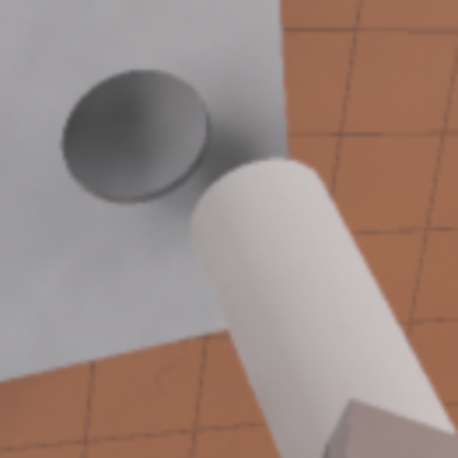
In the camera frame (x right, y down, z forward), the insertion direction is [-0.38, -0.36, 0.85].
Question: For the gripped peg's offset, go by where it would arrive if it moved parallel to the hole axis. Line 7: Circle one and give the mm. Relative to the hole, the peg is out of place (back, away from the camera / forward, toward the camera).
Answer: Back, away from the camera, 12 mm
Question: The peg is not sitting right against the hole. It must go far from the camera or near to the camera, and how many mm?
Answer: Near to the camera, by 12 mm.
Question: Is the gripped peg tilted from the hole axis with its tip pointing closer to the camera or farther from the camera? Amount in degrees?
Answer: Closer, 13°
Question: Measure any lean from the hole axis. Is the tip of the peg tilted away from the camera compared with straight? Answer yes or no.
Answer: no
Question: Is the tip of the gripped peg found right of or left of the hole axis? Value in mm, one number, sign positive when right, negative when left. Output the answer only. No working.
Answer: 8
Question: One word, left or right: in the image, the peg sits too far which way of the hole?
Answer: right
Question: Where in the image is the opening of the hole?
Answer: (137, 137)
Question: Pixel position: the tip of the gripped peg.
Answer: (258, 215)
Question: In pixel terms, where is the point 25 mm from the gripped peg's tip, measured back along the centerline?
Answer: (333, 372)
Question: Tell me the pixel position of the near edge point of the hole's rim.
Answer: (106, 78)
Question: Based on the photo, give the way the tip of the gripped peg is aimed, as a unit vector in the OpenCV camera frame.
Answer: [-0.40, -0.55, 0.73]
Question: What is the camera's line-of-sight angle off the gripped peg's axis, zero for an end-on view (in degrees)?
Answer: 45°
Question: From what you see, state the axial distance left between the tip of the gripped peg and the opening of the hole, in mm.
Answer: 7 mm
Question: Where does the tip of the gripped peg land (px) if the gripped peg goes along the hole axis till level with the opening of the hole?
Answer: (242, 187)
